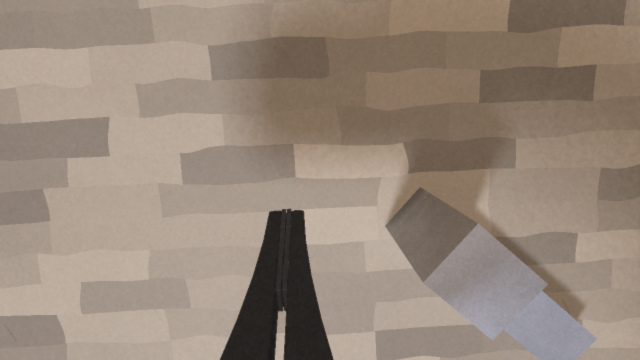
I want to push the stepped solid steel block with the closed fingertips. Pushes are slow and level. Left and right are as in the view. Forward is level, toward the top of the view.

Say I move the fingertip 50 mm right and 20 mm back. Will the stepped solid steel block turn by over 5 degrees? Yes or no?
No

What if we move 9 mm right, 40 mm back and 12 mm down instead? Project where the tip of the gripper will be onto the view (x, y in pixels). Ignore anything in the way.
(314, 309)

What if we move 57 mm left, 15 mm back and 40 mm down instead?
(167, 229)

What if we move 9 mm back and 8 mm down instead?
(289, 238)
